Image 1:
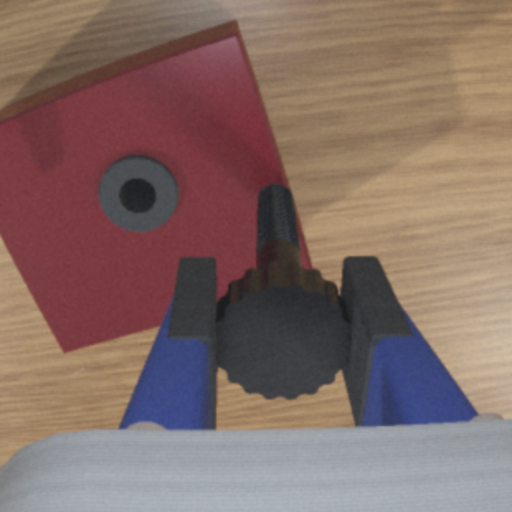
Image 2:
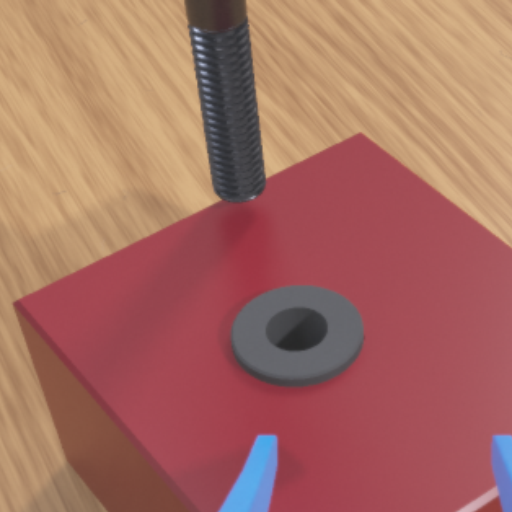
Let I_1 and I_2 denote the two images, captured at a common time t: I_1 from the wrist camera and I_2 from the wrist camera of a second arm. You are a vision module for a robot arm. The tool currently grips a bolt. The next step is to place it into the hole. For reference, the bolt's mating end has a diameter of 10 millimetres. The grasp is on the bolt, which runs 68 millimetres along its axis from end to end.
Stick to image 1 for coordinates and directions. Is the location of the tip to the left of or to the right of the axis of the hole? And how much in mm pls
Right, 37.0 mm
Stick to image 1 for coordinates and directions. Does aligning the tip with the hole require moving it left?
Yes
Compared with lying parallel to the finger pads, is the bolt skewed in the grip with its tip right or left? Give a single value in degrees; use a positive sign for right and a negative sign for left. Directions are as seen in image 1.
3
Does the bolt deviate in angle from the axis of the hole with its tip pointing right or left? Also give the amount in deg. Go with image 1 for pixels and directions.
Right, 3°
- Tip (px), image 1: (275, 199)
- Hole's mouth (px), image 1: (137, 195)
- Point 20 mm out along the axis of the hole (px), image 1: (126, 225)
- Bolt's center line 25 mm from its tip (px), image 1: (277, 239)
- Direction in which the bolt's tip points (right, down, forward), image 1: [0.04, -0.51, 0.86]
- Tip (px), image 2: (239, 186)
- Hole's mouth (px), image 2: (296, 329)
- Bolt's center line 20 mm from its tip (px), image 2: (227, 94)
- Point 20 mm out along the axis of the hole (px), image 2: (286, 235)
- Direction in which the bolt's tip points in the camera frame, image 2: [0.02, 0.61, 0.79]
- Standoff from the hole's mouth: 1.7 mm
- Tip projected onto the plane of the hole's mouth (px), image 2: (240, 193)
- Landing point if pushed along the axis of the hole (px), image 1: (275, 197)
